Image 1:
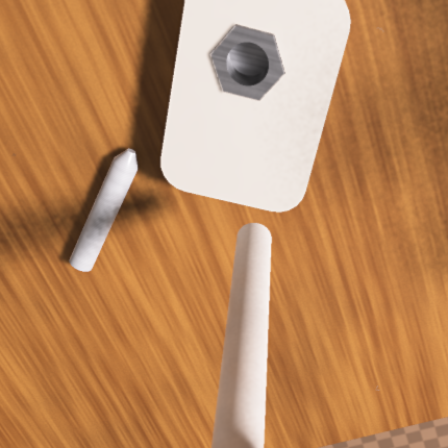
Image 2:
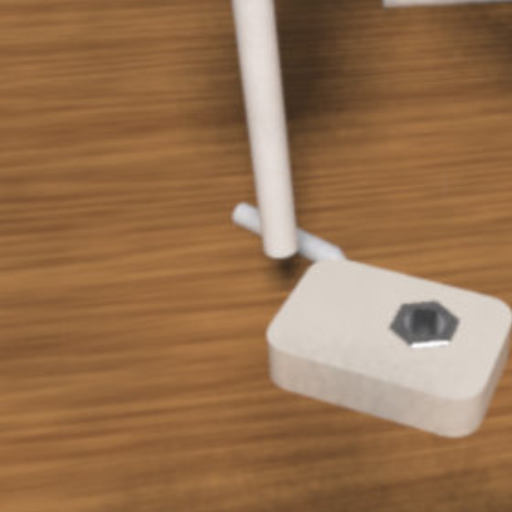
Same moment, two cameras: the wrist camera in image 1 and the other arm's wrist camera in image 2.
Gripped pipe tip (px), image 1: (254, 238)
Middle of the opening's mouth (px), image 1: (247, 64)
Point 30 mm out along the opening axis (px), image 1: (241, 91)
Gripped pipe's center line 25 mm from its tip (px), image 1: (250, 282)
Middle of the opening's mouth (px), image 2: (424, 322)
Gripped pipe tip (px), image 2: (280, 246)
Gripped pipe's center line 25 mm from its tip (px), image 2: (272, 178)
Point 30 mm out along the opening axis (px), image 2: (428, 247)
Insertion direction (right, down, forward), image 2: [-0.04, 0.78, 0.62]
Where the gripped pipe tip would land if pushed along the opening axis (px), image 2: (284, 313)
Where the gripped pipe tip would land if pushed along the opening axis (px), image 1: (258, 202)

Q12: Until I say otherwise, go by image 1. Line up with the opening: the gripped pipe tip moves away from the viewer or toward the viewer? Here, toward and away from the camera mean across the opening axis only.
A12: Toward

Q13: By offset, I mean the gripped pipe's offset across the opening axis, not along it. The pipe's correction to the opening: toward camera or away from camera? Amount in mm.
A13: Toward camera, 43.0 mm.

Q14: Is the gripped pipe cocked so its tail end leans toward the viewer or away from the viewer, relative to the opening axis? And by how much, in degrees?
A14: Away, 2°

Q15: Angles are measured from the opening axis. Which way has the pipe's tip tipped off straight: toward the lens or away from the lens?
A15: Toward the lens, by 2°.

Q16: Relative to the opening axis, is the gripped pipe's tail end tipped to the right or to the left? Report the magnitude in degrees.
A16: Right, 1°
